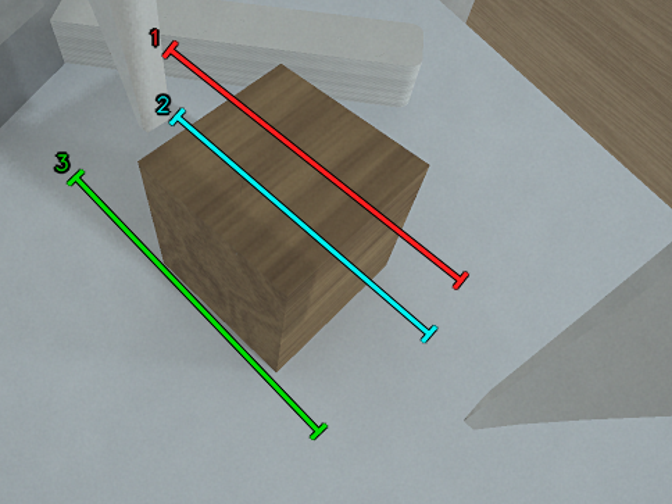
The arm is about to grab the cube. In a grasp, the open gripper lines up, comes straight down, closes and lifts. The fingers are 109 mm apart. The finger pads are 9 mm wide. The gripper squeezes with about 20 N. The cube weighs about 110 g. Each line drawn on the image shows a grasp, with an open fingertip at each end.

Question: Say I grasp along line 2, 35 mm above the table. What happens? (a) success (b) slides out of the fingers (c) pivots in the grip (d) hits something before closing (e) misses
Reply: a
